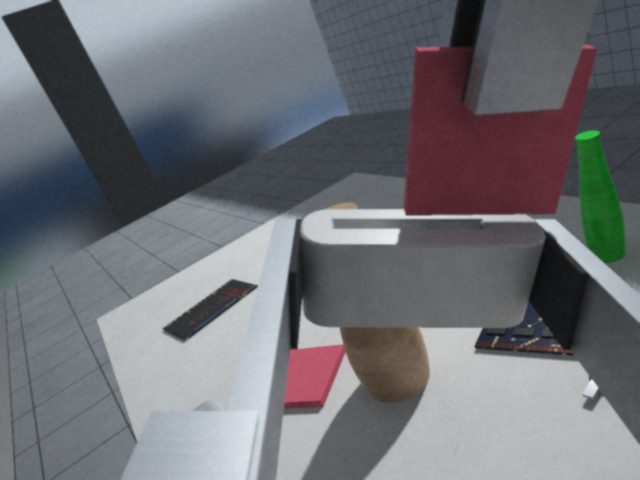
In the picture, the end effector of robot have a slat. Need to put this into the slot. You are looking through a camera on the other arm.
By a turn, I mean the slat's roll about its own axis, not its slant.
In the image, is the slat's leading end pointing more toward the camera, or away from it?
away

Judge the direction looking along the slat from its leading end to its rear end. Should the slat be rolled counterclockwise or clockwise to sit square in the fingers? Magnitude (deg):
clockwise, 13°

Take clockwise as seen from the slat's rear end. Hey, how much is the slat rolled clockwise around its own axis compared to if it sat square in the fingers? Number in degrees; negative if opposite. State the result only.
+13

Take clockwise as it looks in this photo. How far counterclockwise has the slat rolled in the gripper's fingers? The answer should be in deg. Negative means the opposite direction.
-13
